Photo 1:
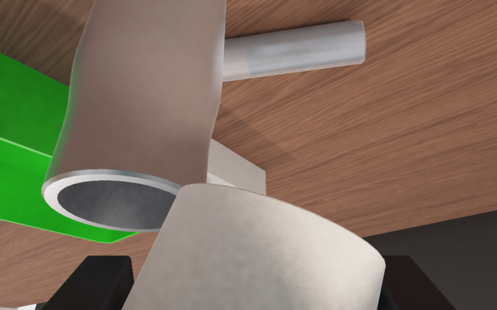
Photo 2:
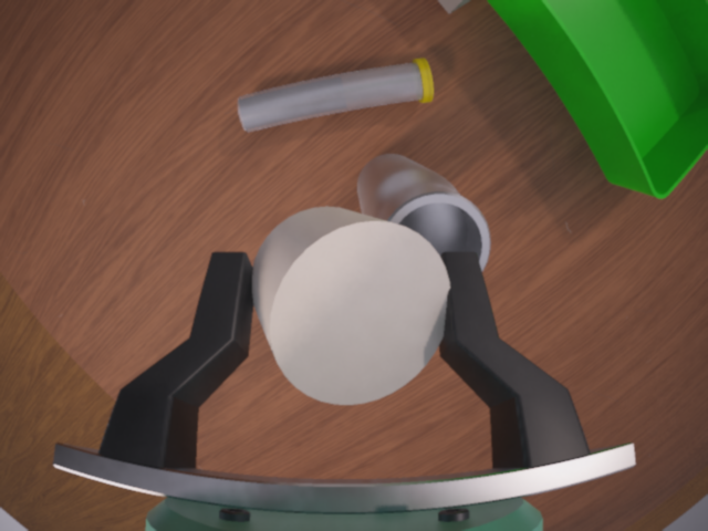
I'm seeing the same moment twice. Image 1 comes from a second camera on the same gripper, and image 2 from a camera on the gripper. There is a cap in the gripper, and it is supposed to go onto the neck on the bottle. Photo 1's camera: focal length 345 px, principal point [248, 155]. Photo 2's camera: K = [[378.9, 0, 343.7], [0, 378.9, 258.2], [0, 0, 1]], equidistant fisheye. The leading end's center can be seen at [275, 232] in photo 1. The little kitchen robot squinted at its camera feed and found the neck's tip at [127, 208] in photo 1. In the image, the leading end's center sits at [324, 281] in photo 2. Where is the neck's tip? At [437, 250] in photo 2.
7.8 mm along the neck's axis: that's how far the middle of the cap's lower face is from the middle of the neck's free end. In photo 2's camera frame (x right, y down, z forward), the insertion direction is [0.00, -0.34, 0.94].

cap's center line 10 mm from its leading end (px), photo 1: [258, 281]
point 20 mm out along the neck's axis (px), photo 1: [109, 301]
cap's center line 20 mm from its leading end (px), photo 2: [350, 304]
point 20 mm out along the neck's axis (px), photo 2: [454, 275]
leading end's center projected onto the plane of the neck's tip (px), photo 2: [326, 270]
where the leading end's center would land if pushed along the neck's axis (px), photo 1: [274, 196]
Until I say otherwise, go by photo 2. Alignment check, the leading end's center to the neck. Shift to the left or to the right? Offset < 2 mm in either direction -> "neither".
right
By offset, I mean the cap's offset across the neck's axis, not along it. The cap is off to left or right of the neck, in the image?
Left
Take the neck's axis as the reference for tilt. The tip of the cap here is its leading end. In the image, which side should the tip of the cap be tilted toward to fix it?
Right
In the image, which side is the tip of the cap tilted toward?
Left
